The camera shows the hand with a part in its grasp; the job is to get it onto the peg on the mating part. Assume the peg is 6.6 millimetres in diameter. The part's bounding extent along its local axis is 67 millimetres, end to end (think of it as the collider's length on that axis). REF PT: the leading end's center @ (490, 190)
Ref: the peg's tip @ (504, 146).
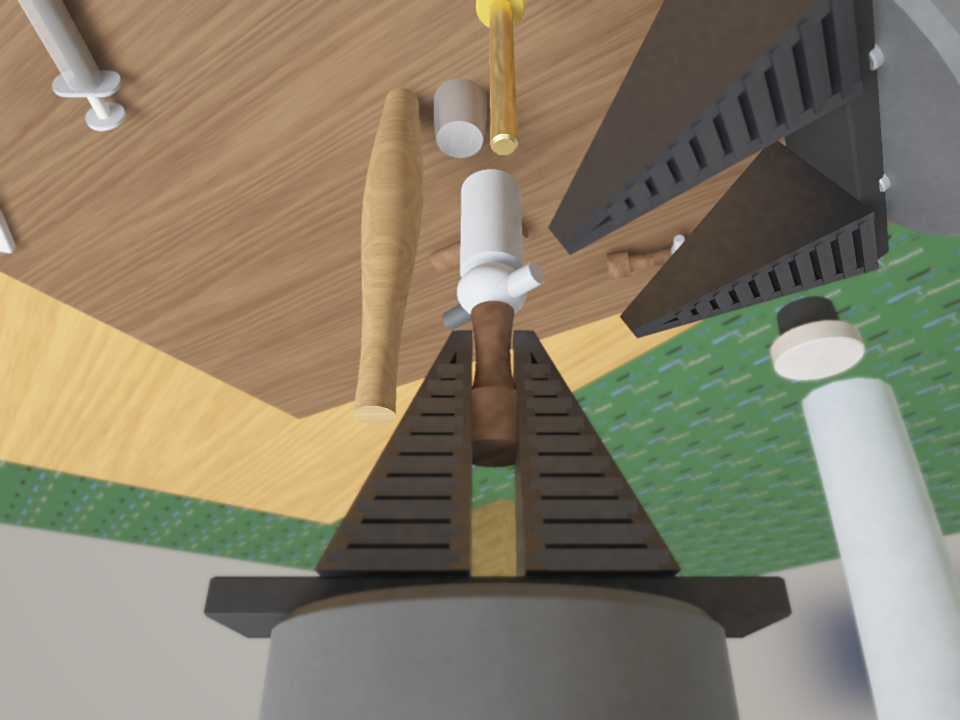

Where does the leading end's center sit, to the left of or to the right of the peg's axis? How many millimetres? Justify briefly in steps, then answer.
Leading end at (490, 190), peg at (504, 146)
Gap along the axis ≈ 11.0 mm
Pushed straight on, it lands at (490, 157)
Its miss has a component of 14.1 px to the left
Scale that way ≈ 4.13 px/mm
Offset = 14.1 / 4.13 = 3.4 mm
Answer: 3.4 mm left
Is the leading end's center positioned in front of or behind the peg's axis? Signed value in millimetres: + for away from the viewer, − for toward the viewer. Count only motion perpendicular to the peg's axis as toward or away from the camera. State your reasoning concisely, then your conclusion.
Leading end at (490, 190), peg at (504, 146)
Gap along the axis ≈ 11.0 mm
Pushed straight on, it lands at (490, 157)
Its miss has a component of 10.3 px away from the viewer
Scale that way ≈ 3.2 px/mm
Offset = 10.3 / 3.2 = 3.2 mm
Answer: 3.2
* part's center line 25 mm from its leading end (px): (491, 274)
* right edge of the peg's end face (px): (514, 146)
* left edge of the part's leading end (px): (461, 191)
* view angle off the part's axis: 45°
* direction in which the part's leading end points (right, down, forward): [0.00, -0.86, 0.51]
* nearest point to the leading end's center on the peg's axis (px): (505, 180)
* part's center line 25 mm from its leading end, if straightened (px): (491, 274)
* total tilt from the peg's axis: 0°
